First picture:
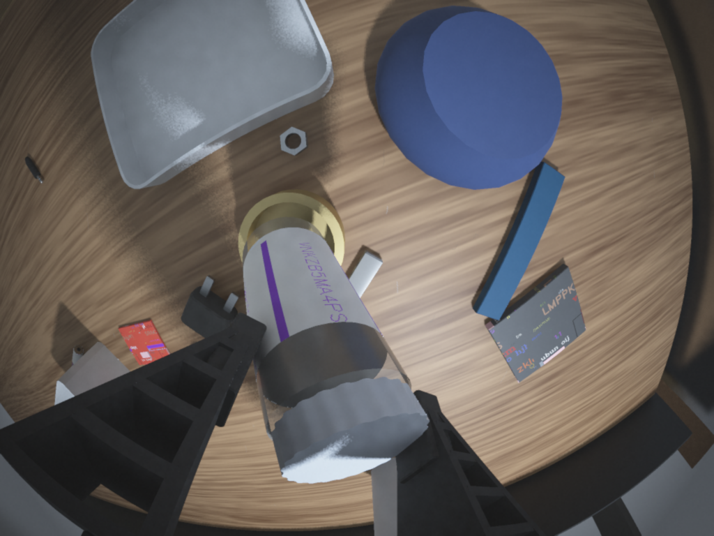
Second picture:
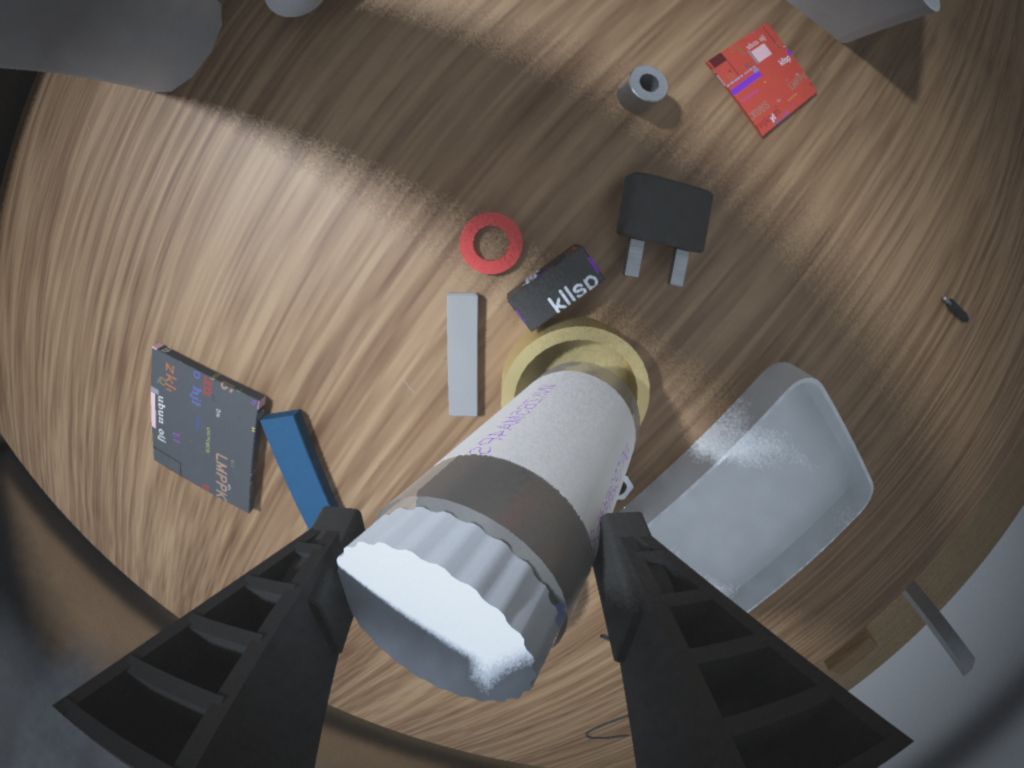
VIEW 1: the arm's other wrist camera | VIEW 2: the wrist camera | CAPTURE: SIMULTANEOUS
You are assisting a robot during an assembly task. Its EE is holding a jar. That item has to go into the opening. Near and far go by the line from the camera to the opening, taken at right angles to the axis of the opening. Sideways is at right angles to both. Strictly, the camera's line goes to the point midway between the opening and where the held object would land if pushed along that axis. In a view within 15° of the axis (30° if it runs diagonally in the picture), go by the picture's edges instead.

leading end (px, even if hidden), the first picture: (284, 254)
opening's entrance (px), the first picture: (289, 247)
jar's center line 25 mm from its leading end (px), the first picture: (292, 279)
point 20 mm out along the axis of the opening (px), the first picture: (282, 257)
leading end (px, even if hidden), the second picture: (582, 416)
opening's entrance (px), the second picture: (577, 400)
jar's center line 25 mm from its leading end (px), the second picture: (565, 442)
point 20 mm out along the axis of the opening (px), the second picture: (585, 420)
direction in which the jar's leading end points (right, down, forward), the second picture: [0.40, -0.30, 0.87]
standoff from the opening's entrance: 15.6 mm
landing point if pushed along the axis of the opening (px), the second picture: (576, 401)
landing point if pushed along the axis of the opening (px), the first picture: (289, 247)
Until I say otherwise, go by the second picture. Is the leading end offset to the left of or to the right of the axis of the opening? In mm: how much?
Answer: left, 0.3 mm
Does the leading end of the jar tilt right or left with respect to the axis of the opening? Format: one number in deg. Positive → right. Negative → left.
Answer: 21
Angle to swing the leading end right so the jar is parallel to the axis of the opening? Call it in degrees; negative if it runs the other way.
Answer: -21
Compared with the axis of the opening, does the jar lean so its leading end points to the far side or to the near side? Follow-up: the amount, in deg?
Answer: far side, 12 deg
